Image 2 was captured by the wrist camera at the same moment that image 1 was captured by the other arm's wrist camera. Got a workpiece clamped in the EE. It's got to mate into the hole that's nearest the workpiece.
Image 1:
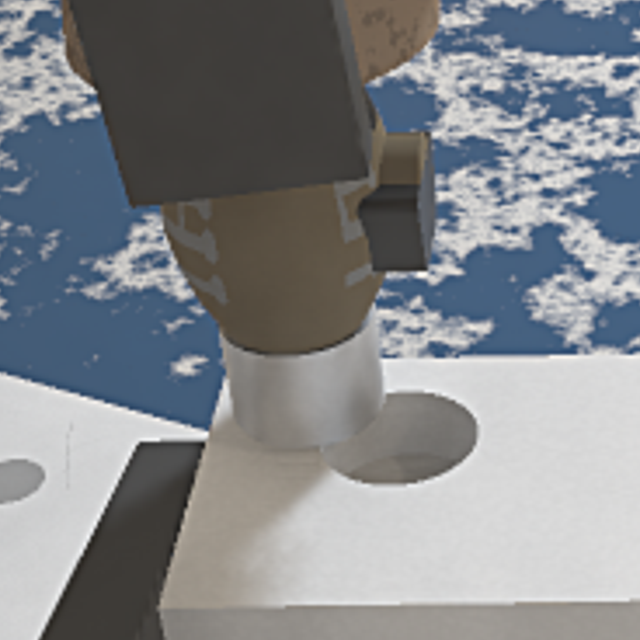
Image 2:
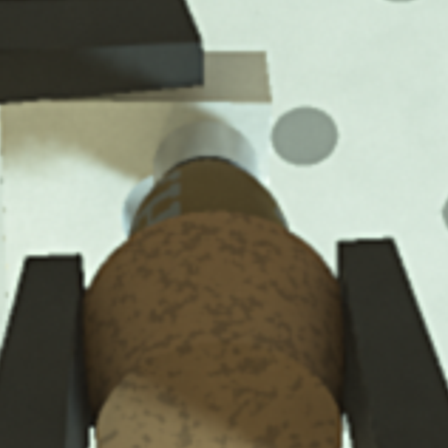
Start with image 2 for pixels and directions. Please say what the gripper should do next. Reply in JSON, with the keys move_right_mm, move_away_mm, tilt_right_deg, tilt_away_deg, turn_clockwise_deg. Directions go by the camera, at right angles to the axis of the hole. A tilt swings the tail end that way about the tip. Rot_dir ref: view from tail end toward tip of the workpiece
{"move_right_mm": -4.5, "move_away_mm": 8.5, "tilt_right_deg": 0, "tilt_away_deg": 0, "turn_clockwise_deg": 0}
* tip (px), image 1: [310, 406]
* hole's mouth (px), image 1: [399, 437]
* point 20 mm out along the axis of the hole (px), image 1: [377, 248]
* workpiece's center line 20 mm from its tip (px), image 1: [282, 219]
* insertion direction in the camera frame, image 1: [0.04, 0.81, 0.58]
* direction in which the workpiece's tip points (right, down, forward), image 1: [0.04, 0.81, 0.58]
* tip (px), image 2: [205, 165]
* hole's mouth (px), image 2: [173, 217]
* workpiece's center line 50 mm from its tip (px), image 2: [216, 386]
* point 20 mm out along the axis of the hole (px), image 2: [175, 297]
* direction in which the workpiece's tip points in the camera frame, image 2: [-0.03, -0.53, 0.85]
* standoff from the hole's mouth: 0.7 mm
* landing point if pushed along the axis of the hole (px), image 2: [205, 162]
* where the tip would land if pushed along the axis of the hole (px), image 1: [310, 412]
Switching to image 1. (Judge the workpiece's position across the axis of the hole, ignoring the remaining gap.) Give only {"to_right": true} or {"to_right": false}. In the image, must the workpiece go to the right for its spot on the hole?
{"to_right": true}
